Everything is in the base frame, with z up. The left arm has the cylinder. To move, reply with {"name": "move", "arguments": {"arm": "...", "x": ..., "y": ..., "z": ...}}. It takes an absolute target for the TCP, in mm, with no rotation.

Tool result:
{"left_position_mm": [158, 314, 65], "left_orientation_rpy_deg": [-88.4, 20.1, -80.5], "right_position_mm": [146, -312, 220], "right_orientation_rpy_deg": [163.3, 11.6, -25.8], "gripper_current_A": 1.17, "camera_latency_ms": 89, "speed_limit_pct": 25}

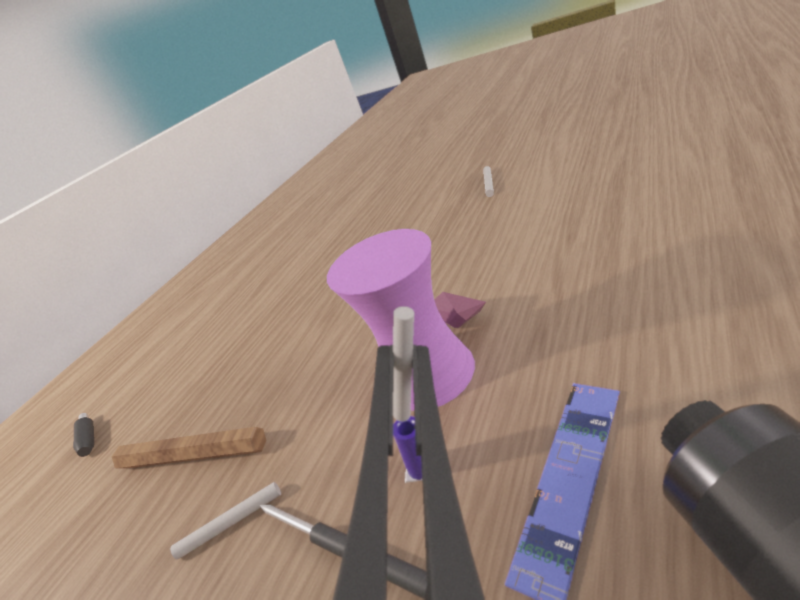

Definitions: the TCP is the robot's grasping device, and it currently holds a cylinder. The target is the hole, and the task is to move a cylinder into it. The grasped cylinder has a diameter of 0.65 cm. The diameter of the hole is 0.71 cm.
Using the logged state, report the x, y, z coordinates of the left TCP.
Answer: [158, 314, 65]
